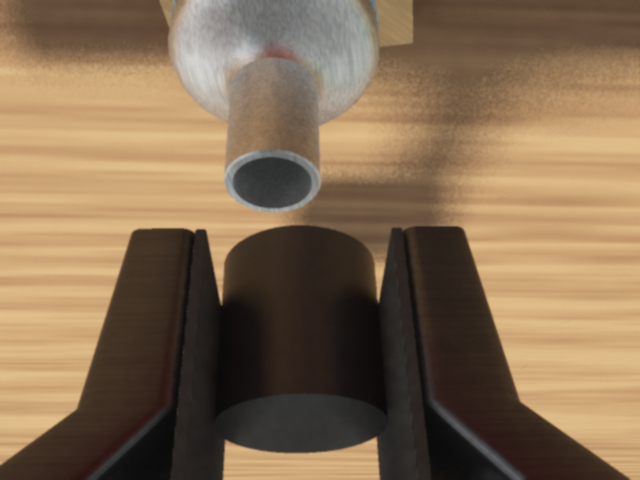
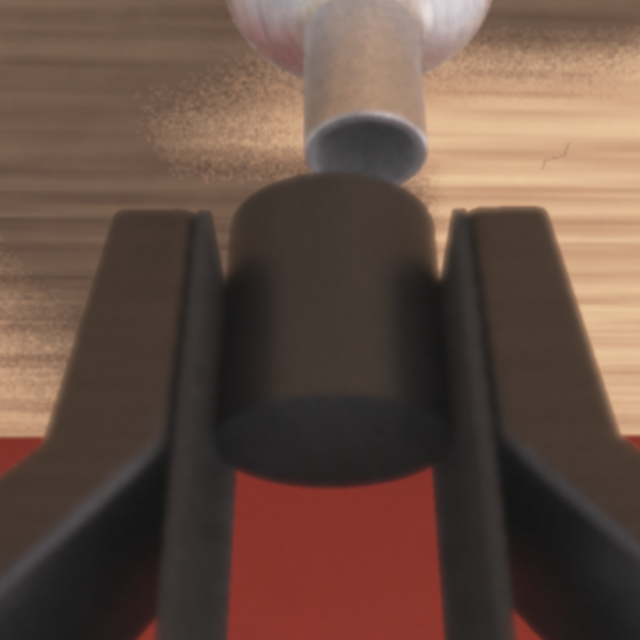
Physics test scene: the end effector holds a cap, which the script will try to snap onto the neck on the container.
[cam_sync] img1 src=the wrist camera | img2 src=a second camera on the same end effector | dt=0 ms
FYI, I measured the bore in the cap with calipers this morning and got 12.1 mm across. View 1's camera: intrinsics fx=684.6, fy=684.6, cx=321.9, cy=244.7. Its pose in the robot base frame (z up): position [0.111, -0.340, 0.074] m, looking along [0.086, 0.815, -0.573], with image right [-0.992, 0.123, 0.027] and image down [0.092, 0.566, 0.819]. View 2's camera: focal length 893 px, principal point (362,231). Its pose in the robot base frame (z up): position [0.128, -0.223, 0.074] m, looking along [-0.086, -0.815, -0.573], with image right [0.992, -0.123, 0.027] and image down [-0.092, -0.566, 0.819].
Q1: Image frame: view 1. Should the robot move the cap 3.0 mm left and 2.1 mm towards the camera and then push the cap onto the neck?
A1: Yes. It's already straight, so go ahead.
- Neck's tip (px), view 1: (272,184)
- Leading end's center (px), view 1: (299,267)
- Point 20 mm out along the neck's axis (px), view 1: (269,346)
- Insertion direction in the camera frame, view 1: [-0.03, -0.82, 0.57]
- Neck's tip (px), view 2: (365,155)
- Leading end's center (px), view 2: (332,234)
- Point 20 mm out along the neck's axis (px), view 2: (373,365)
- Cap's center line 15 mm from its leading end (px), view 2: (333,413)
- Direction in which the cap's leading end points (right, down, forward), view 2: [-0.03, -0.81, 0.58]
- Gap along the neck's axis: 9.7 mm
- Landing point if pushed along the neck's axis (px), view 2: (331,139)
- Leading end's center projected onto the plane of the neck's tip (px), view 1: (298,195)
